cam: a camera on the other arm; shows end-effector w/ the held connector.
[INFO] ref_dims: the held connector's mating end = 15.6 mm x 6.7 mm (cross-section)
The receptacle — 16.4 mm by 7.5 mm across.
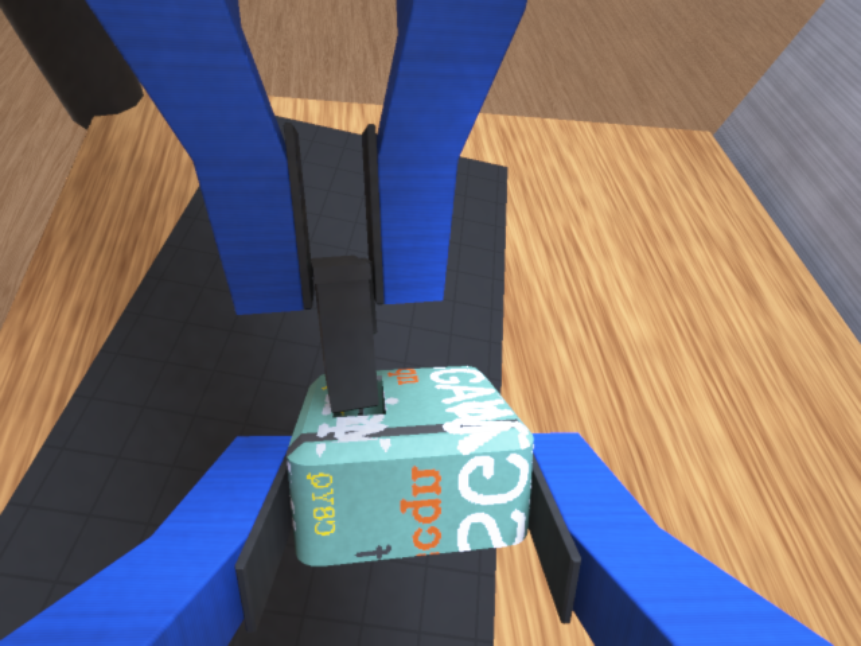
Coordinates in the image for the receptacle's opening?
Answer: [360, 393]
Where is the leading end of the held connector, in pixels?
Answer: [349, 390]
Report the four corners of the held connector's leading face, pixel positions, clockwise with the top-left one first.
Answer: [325, 376], [363, 371], [379, 406], [331, 414]
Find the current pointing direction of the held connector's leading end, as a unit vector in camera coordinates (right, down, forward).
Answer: [0.05, 0.97, 0.25]
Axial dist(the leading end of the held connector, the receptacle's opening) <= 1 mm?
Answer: yes
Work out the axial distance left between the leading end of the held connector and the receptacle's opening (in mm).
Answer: 0.7 mm
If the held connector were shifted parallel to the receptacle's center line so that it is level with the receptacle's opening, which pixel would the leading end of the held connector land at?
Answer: [349, 394]
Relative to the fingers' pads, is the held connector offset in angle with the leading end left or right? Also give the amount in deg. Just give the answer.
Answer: right, 1 degree
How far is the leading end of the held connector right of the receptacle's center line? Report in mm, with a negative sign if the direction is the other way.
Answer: -1.6
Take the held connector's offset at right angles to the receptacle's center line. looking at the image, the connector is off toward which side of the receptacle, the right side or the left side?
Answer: the left side
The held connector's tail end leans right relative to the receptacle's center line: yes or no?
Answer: no
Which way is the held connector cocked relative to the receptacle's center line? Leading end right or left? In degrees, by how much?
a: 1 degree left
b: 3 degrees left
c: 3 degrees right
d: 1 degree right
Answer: c
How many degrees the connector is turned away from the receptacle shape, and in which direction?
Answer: 8° counterclockwise
